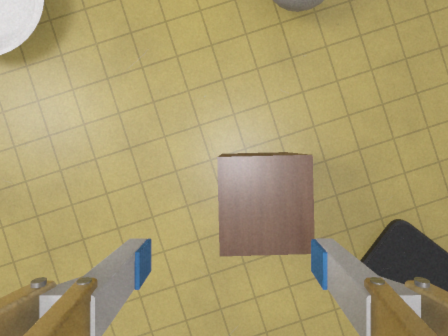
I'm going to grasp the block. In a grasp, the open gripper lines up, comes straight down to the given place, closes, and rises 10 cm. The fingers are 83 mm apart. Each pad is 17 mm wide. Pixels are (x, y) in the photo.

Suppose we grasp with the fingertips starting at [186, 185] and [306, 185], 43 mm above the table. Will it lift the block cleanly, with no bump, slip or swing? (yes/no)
yes
